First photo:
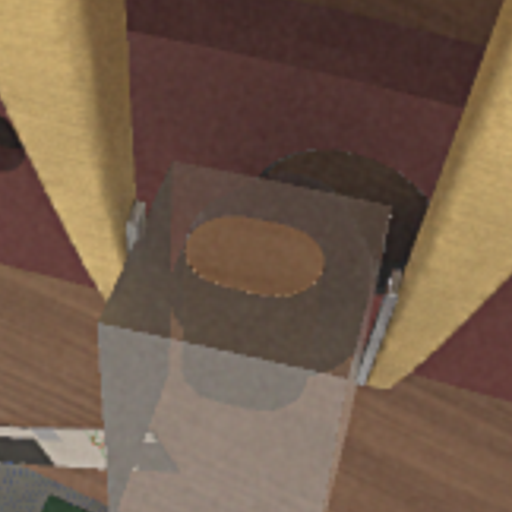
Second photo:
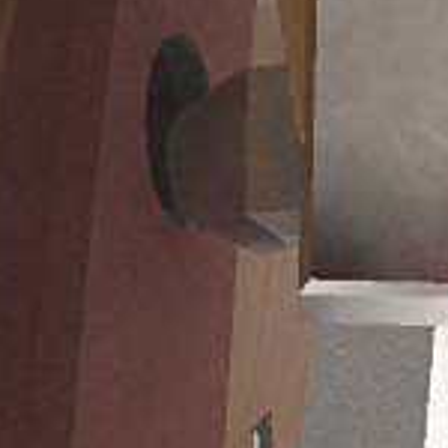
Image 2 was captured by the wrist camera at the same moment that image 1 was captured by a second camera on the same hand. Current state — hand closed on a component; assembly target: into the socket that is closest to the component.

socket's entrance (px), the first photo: (345, 226)
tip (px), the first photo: (295, 217)
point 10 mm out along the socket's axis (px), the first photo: (330, 267)
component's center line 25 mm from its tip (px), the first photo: (261, 321)
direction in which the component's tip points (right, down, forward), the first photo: [0.24, -0.77, 0.60]
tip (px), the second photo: (191, 168)
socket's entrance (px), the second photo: (182, 128)
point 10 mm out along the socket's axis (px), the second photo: (237, 126)
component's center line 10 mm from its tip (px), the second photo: (245, 162)
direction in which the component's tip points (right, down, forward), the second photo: [-0.96, 0.07, 0.28]
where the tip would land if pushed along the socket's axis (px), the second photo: (174, 168)
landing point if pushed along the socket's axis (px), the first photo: (300, 205)

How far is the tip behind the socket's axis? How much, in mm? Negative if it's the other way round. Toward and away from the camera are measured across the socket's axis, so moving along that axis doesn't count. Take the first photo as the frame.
-0.9

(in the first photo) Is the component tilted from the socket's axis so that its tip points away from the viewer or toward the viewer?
away

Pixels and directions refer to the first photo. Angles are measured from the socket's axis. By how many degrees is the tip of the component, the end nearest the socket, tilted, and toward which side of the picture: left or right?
3° to the left

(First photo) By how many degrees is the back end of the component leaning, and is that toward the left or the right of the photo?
3°, toward the right.

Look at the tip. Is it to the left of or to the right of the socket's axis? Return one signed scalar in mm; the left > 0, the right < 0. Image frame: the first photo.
+8.4

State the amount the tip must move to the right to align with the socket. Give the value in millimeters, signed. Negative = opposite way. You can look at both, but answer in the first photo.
+8.4

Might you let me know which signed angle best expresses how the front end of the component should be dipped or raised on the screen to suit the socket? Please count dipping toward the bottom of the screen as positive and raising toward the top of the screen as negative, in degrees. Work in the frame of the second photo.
-5°

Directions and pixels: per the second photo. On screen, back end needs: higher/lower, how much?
Lower, 5°
